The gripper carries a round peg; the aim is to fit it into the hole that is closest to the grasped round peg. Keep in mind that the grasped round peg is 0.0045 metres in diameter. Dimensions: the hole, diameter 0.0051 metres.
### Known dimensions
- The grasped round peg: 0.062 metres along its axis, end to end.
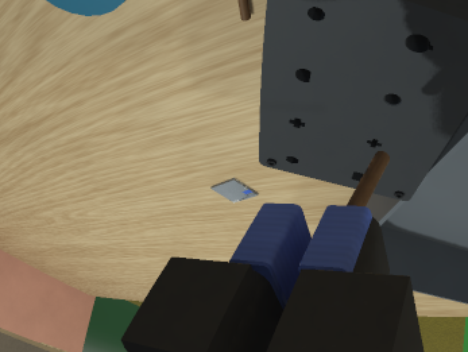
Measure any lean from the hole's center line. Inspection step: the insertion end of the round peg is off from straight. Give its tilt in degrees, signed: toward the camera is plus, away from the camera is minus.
-16°
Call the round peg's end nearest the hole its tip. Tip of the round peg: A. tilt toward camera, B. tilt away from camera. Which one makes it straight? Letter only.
A
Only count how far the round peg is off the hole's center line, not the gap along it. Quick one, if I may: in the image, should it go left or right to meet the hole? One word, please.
left
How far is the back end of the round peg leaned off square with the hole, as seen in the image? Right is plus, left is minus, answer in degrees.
-12°
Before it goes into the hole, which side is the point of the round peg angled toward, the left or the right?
It's angled toward the right.
